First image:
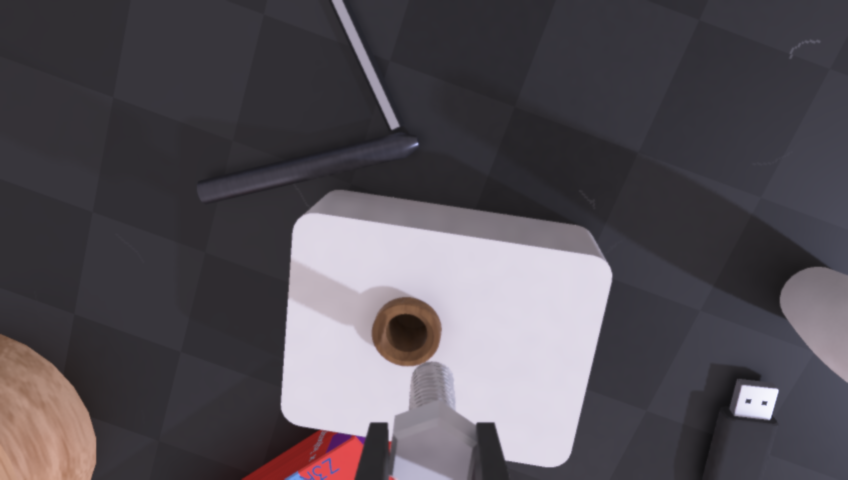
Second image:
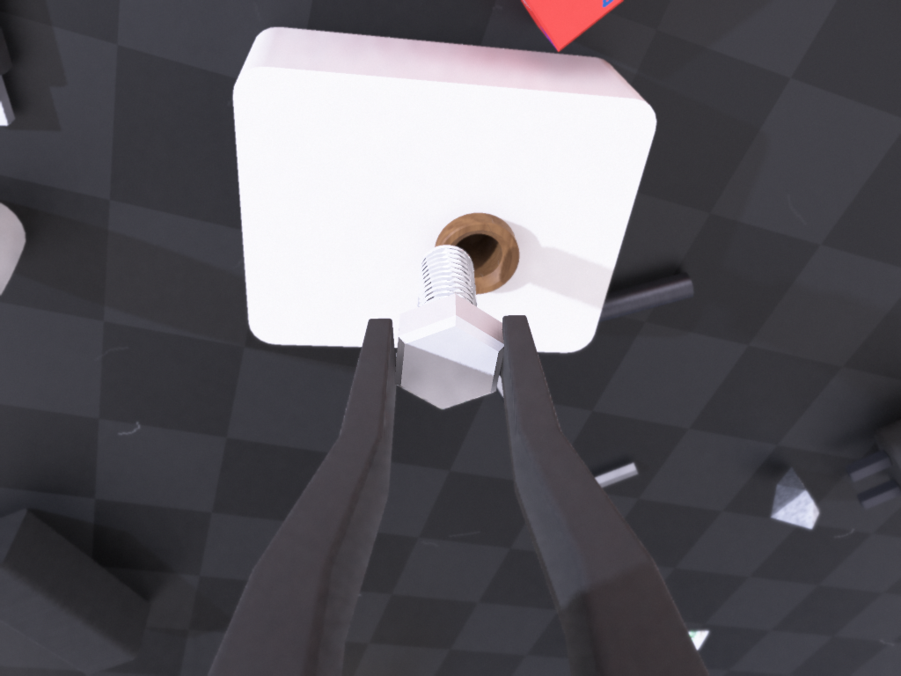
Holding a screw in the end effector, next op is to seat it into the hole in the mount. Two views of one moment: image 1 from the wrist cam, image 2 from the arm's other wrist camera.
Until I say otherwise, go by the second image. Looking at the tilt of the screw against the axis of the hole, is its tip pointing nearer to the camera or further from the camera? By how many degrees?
further, 2°
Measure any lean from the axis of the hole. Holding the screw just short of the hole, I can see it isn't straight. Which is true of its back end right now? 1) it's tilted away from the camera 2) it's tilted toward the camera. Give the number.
2
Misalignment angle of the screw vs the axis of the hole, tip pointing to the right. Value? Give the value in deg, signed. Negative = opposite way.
5
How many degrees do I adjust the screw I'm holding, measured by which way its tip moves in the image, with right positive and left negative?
-5°
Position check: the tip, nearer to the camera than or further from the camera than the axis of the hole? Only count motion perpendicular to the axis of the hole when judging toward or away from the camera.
nearer
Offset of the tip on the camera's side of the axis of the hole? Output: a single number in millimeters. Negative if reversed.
8
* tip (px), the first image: (432, 379)
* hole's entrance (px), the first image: (405, 336)
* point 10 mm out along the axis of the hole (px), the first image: (401, 351)
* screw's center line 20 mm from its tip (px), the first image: (432, 422)
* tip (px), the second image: (446, 267)
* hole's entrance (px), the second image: (478, 260)
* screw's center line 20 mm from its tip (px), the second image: (447, 320)
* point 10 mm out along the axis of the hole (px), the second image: (484, 283)
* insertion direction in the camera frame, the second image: [-0.10, -0.60, 0.79]
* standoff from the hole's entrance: 13 mm
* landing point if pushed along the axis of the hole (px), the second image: (441, 238)
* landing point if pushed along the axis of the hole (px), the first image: (435, 357)
